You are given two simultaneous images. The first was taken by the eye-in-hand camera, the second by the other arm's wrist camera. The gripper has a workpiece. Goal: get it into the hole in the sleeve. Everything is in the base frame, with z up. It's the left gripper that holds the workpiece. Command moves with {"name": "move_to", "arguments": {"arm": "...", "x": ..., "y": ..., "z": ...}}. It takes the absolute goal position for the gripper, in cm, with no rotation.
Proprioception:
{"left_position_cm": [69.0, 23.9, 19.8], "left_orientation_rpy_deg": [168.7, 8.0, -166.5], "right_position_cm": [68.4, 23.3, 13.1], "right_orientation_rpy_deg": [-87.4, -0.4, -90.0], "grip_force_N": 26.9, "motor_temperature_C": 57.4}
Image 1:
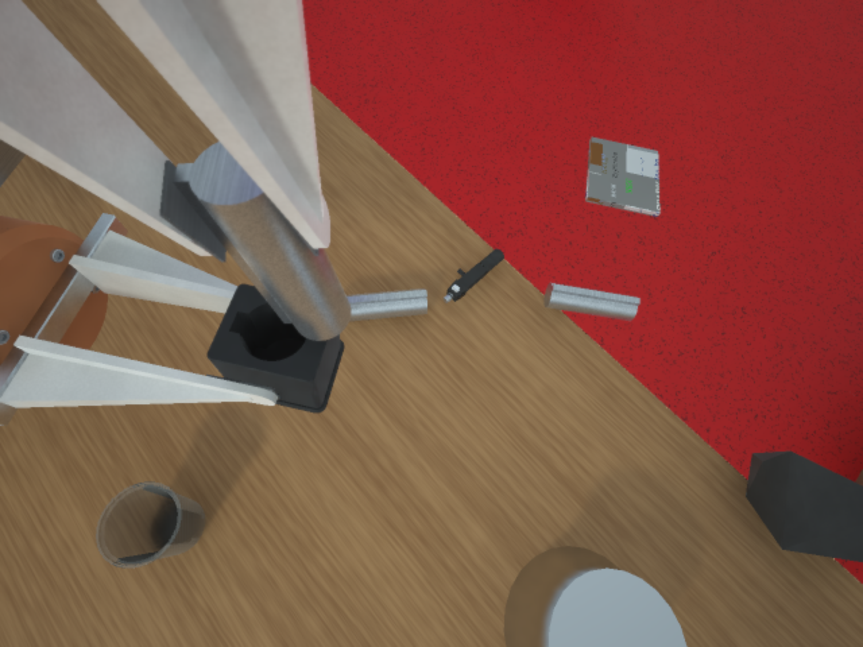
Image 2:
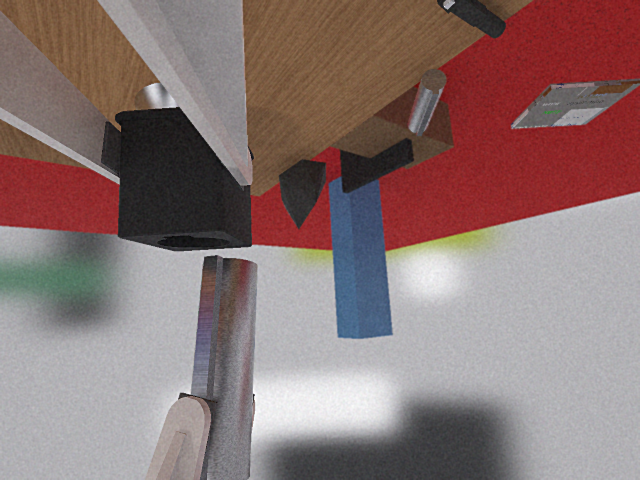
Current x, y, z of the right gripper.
[68.4, 23.3, 13.1]

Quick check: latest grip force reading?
26.9 N
